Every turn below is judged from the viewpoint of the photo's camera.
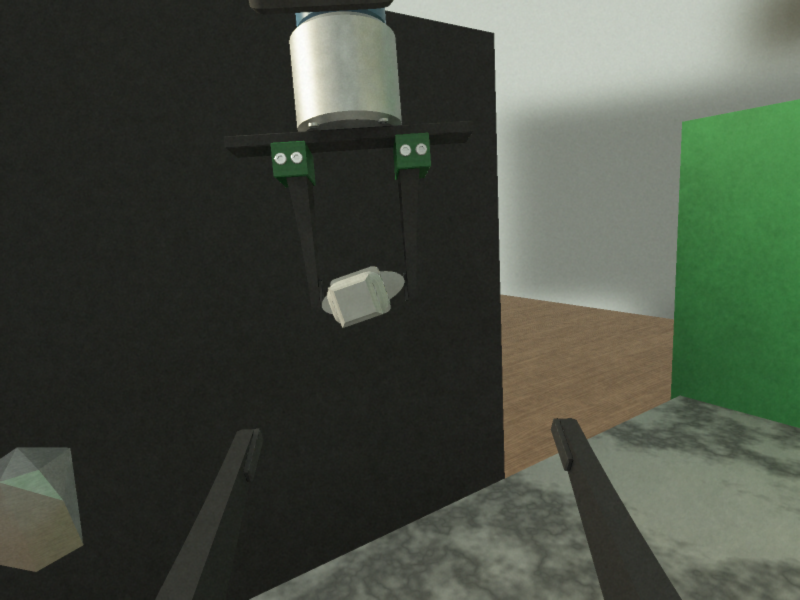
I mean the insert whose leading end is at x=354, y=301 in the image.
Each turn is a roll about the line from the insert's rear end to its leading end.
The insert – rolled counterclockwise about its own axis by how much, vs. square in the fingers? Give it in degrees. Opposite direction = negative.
15
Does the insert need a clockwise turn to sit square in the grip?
Yes
